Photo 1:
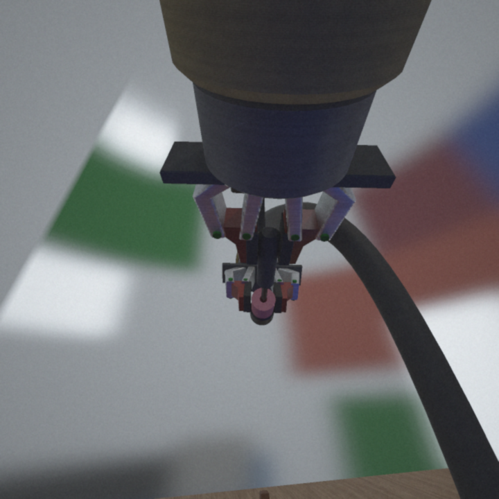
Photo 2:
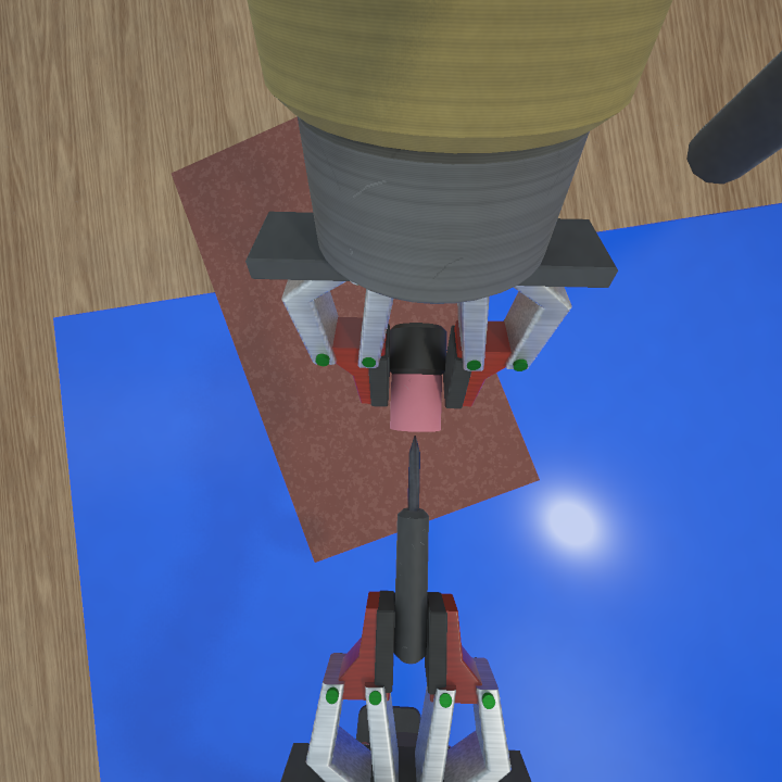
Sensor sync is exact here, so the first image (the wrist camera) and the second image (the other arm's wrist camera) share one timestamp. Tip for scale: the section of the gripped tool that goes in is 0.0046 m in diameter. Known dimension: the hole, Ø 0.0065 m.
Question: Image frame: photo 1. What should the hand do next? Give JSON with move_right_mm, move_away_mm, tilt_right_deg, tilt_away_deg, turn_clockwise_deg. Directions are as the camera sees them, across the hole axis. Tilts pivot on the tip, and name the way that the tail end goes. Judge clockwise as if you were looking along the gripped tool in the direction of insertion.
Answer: {"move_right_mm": -0.4, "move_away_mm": 2.5, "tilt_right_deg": 1, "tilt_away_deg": -6, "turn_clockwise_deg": 0}
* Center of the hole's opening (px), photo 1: [263, 299]
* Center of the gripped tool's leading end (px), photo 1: [263, 300]
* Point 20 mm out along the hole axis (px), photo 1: [264, 289]
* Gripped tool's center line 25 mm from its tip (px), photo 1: [265, 285]
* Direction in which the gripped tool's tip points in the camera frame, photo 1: [-0.01, 0.63, 0.77]
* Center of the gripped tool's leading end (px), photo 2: [415, 435]
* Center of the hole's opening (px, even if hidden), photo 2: [415, 429]
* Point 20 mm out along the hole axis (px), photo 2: [414, 479]
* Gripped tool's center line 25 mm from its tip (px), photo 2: [413, 499]
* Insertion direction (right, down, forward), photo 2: [0.03, -1.00, 0.01]
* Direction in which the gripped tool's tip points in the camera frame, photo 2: [0.03, -0.99, 0.12]
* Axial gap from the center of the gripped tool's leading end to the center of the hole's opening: 3.0 mm
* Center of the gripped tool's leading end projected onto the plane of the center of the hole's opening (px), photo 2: [415, 428]
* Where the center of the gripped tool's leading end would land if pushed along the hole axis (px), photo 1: [263, 301]
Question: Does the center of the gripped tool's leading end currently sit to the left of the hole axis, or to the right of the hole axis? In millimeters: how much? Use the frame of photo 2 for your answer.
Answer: 0.0 mm
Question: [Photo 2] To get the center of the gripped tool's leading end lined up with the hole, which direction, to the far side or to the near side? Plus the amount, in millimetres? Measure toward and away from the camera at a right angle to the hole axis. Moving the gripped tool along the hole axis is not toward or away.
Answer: 2.5 mm to the near side
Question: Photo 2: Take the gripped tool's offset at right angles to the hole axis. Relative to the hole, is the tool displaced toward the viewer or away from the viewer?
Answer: Away from the viewer
